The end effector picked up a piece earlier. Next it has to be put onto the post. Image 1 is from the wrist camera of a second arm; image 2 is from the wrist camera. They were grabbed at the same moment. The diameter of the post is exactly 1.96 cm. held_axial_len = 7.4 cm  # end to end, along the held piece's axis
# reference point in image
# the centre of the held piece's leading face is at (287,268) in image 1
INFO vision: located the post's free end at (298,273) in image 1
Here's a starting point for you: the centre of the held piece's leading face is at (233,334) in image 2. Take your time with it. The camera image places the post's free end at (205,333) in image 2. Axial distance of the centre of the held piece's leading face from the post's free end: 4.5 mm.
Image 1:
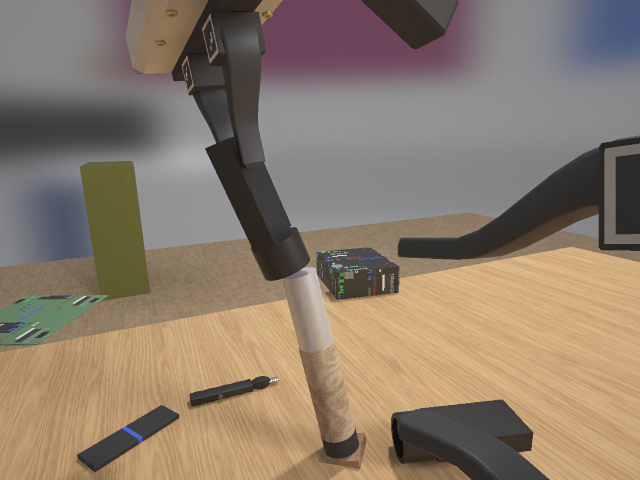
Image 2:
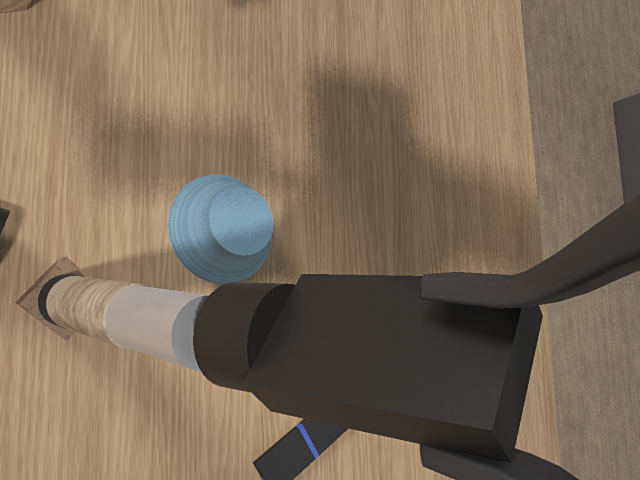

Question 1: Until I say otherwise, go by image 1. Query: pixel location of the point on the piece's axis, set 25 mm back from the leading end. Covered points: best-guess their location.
(269,227)

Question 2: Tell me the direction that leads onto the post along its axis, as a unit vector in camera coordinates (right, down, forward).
[0.22, 0.96, 0.18]

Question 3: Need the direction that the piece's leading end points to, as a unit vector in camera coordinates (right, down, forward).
[0.37, 0.89, 0.28]

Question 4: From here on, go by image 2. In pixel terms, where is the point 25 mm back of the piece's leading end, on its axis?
(308,342)

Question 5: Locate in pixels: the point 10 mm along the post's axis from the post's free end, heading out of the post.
(226,338)

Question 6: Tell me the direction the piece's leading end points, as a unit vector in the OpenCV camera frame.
[-0.80, 0.02, 0.60]

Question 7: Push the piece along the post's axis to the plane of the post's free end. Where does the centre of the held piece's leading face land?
(223,331)

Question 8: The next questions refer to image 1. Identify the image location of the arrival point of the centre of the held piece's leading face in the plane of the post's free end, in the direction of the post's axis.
(289,276)

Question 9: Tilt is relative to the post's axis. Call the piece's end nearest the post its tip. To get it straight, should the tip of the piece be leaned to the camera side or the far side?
Lean it 5.1° to the camera side.

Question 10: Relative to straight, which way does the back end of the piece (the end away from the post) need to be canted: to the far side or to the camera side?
Far side

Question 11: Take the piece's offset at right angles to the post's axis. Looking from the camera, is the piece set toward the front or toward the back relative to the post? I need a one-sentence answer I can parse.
It is set toward the front.

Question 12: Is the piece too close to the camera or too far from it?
Too close

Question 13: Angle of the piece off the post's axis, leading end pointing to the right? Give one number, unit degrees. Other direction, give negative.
9.6
